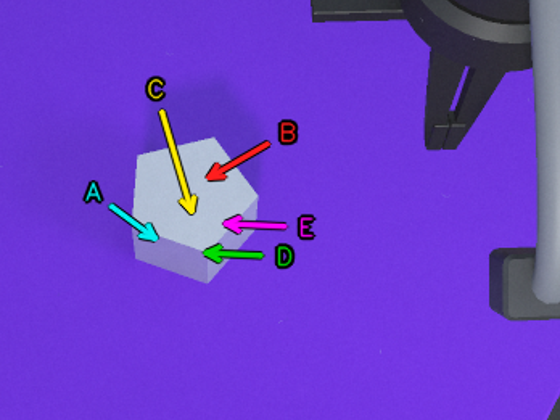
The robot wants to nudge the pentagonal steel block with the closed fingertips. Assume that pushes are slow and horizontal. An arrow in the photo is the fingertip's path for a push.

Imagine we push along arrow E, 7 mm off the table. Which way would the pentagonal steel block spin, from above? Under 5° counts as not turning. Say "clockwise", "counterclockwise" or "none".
none
